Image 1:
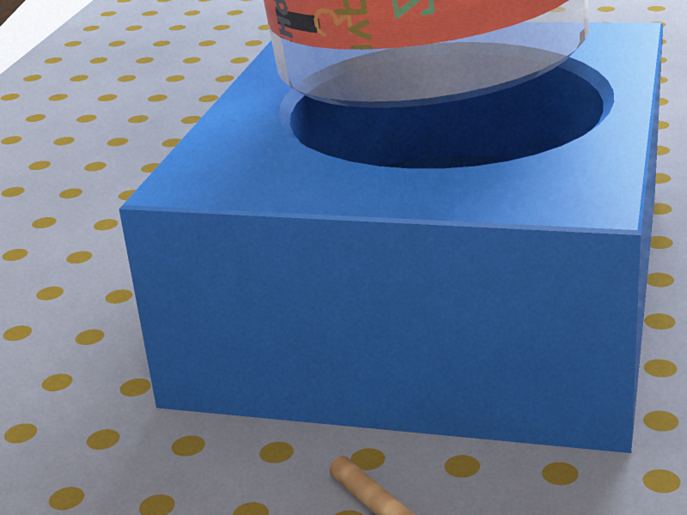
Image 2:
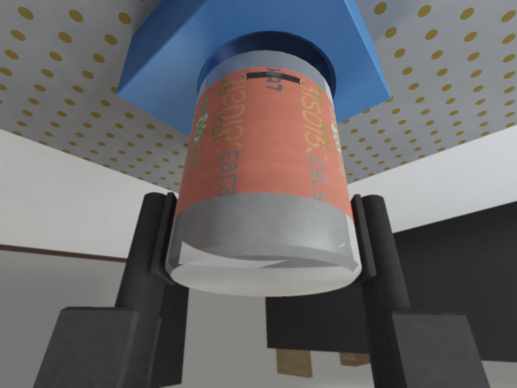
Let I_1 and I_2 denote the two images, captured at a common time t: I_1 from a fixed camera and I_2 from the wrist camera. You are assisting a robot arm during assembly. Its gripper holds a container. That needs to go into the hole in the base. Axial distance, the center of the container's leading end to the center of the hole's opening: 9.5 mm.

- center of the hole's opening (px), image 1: (444, 98)
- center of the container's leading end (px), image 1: (432, 52)
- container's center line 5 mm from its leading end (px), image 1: (429, 28)
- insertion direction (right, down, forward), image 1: [0.08, 0.87, 0.48]
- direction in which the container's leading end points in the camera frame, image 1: [0.16, 0.88, 0.45]
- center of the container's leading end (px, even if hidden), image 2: (264, 111)
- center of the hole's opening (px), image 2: (266, 98)
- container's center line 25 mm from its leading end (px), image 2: (264, 153)
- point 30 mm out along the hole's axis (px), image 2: (269, 149)
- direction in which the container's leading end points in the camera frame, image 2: [0.01, -0.87, 0.50]
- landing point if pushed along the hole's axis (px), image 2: (263, 96)
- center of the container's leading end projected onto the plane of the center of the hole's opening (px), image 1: (434, 98)
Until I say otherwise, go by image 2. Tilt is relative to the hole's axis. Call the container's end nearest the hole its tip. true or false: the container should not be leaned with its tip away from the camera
true
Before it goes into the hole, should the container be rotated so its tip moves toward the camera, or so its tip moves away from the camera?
It should be rotated so its tip moves toward the camera.
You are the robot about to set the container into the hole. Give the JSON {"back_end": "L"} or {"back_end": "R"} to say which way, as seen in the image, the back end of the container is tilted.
{"back_end": "L"}
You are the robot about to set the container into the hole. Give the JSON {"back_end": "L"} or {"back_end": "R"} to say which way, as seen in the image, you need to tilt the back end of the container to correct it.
{"back_end": "R"}
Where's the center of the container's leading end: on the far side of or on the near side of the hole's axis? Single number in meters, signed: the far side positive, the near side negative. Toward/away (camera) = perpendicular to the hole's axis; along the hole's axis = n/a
-0.002
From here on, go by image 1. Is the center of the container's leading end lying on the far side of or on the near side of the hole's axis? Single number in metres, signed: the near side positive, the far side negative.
0.000
